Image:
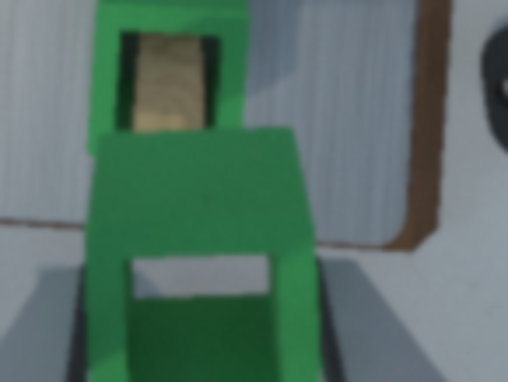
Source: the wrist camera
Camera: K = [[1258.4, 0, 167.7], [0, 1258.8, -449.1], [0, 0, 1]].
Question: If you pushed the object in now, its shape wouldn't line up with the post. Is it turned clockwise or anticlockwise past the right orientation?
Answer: It's turned anticlockwise past it.
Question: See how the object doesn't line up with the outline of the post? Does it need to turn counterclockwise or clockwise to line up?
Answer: clockwise
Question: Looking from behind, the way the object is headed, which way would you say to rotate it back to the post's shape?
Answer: Clockwise.
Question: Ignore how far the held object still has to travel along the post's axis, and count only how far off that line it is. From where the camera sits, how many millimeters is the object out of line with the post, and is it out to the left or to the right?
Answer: 3 mm, to the right
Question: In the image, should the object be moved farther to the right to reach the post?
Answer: No
